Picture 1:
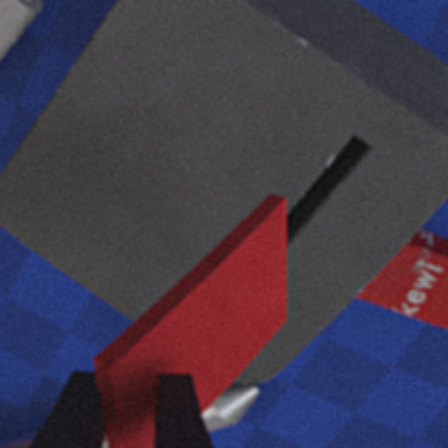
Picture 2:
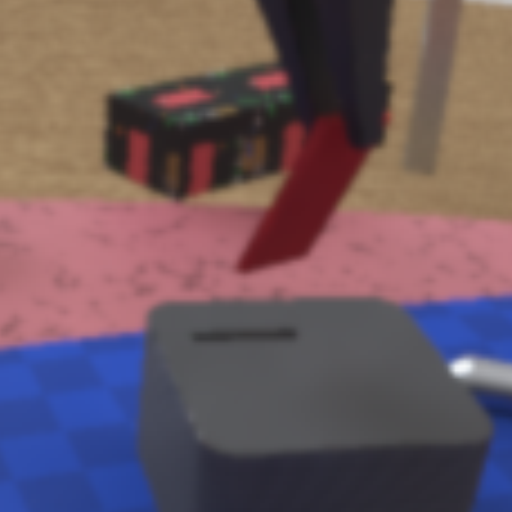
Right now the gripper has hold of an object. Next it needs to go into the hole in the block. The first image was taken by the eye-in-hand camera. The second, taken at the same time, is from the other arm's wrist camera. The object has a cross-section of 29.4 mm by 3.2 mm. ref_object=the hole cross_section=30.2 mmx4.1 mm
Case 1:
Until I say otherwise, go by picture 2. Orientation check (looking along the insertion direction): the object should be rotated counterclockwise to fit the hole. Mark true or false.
False

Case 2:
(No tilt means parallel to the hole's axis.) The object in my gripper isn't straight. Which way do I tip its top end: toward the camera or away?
Away from the camera.

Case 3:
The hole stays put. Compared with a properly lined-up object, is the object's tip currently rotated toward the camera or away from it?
The tip is rotated 7° away from the camera.

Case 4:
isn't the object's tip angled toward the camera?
no

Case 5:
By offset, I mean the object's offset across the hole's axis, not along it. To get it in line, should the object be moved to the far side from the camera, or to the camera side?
To the far side from the camera, 1 mm.

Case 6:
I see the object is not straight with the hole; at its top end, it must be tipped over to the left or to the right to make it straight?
It must be tipped to the left.

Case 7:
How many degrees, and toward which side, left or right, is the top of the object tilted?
20 degrees, right

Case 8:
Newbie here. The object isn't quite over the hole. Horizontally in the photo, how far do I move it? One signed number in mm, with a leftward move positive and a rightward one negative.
+4 mm
